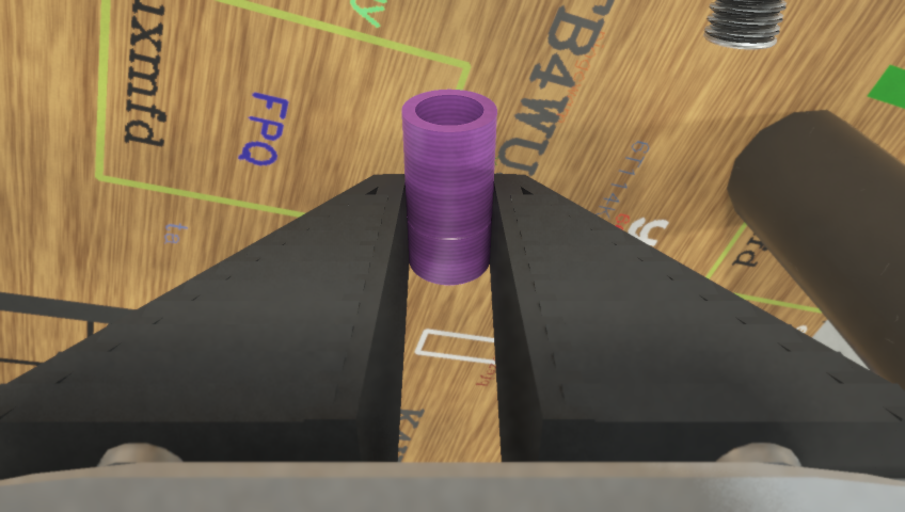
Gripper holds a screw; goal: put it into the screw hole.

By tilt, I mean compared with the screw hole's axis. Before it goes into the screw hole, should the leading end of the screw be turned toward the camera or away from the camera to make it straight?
away

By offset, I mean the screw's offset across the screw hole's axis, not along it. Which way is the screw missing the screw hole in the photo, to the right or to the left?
It's missing it to the right.

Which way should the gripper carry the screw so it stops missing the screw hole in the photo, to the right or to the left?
It should carry it to the left.
